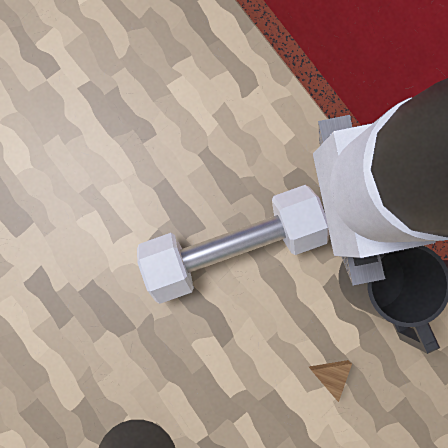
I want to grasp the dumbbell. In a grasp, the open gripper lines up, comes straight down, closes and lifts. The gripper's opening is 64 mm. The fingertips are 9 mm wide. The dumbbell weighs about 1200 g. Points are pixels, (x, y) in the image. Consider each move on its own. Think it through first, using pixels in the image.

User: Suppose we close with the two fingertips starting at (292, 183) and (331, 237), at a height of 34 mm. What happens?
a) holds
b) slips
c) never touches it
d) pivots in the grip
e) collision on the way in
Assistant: Way in: clear.
The fingers overlap it by 19 mm from their tips.
They meet a corner or a slope.
That's too steep for friction to hold.
Answer: b

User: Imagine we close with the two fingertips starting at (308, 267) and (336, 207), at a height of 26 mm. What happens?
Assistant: Way in: clear.
The fingers overlap it by 25 mm from their tips.
They meet a corner or a slope.
That's too steep for friction to hold.
Answer: It slips out as the fingers close.
